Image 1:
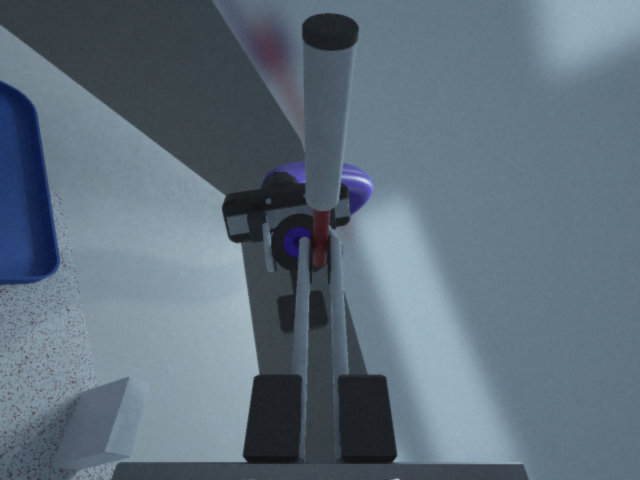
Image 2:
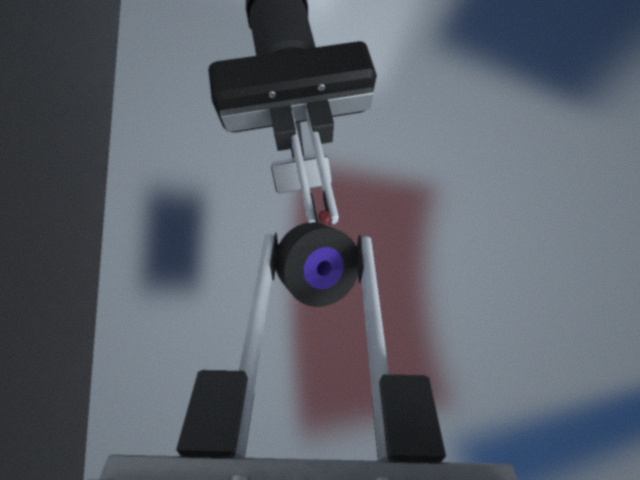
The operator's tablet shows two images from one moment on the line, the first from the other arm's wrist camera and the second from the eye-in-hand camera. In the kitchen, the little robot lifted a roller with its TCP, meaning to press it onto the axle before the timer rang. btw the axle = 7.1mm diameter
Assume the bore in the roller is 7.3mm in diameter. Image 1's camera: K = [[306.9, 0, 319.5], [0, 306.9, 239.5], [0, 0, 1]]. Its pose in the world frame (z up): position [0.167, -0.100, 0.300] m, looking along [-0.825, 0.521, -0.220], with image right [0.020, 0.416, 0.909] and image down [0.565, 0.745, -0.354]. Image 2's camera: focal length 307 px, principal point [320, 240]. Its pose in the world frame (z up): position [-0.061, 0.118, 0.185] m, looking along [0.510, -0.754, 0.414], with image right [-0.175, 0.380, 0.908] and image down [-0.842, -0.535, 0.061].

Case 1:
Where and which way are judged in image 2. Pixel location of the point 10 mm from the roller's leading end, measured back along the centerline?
[317, 263]
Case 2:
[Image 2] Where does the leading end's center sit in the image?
[310, 258]
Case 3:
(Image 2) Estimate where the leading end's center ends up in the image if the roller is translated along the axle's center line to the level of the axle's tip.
[310, 261]
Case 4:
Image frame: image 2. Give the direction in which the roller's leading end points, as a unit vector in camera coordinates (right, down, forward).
[-0.38, -0.20, 0.90]
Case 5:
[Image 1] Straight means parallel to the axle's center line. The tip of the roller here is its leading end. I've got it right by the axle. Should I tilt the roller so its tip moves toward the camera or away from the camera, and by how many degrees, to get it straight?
Tip away from the camera, 25°
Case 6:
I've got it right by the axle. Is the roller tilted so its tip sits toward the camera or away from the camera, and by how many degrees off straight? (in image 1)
Tip toward the camera, 25°
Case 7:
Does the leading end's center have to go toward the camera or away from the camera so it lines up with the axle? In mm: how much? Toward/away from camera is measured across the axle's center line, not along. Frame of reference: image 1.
toward, 25.2 mm
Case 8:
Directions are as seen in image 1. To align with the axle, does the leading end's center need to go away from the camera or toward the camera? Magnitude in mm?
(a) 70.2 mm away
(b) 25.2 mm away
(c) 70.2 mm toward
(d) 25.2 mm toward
d
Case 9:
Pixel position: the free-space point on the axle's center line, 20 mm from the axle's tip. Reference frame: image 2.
[325, 205]
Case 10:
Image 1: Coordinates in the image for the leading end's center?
[297, 242]
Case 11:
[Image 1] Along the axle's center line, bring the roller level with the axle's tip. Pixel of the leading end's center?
[296, 224]
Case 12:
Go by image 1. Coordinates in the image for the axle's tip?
[319, 262]
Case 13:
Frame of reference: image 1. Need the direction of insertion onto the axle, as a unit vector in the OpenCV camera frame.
[0.03, -0.57, -0.82]
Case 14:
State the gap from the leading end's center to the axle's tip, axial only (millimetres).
17.8 mm
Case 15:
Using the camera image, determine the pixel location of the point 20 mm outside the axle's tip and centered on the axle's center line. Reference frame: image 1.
[318, 280]
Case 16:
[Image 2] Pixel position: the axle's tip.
[324, 215]
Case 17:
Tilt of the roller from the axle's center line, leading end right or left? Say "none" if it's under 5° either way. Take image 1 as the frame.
left
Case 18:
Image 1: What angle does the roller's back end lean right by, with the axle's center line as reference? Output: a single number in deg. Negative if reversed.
18
